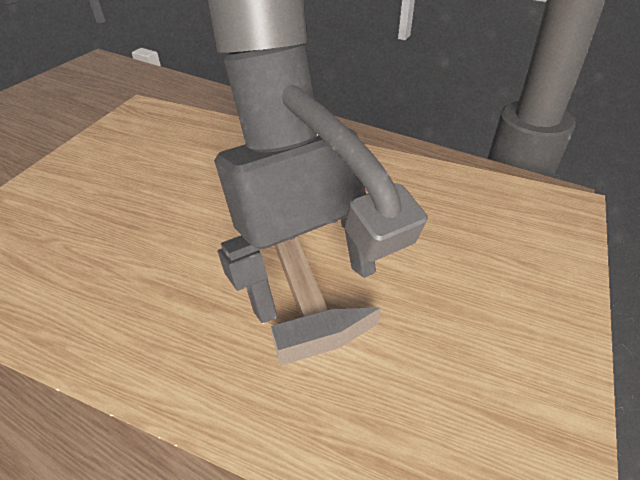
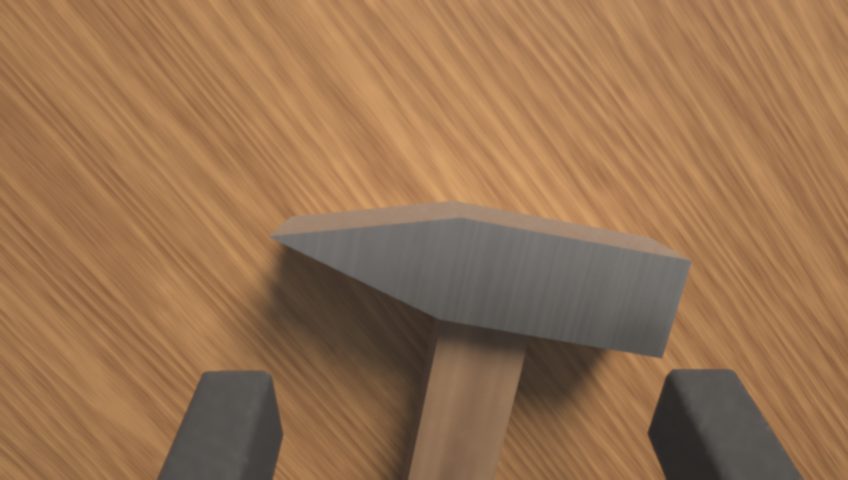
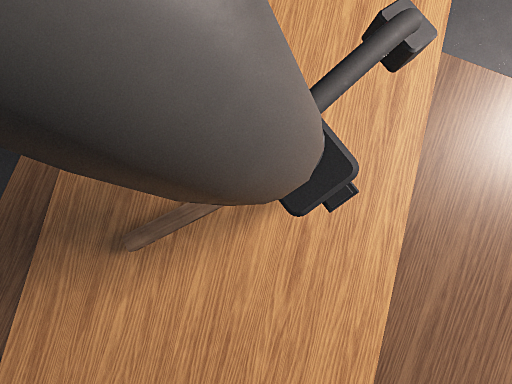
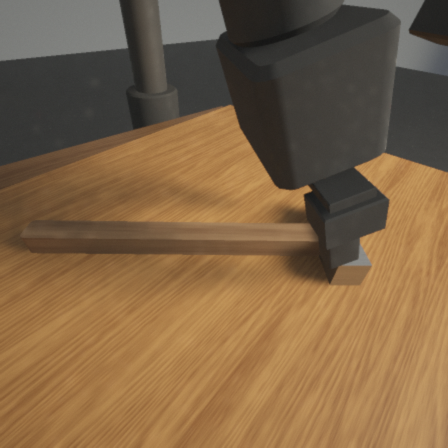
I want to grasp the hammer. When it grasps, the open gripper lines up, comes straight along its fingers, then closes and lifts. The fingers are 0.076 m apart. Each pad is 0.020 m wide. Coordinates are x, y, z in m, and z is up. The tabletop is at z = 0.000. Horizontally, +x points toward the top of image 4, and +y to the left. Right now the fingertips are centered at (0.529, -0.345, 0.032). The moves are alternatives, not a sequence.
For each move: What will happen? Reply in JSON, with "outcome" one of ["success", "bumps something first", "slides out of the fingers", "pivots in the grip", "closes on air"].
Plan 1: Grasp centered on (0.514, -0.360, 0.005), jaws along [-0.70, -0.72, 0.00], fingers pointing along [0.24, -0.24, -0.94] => {"outcome": "bumps something first"}
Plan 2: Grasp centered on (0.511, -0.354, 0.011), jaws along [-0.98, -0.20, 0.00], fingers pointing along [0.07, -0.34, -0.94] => {"outcome": "success"}
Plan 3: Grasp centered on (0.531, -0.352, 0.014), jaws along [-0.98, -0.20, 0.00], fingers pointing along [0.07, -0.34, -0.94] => {"outcome": "bumps something first"}
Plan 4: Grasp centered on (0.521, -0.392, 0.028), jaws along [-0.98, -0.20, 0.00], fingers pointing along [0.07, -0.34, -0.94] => {"outcome": "closes on air"}
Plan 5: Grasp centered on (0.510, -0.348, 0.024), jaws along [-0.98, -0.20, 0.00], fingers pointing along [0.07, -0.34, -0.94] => {"outcome": "closes on air"}
